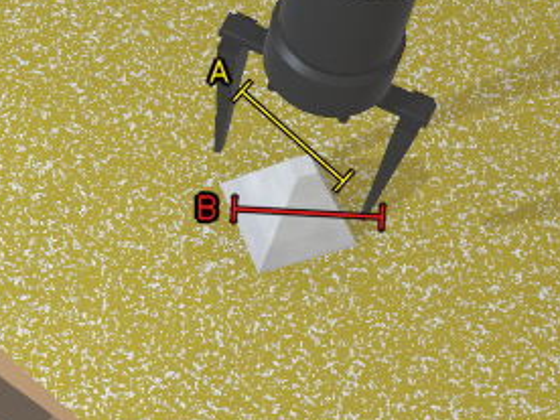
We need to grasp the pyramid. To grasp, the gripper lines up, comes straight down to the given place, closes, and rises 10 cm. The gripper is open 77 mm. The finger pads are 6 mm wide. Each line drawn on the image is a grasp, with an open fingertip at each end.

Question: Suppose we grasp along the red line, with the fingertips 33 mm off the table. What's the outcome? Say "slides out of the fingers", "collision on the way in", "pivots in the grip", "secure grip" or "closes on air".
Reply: slides out of the fingers
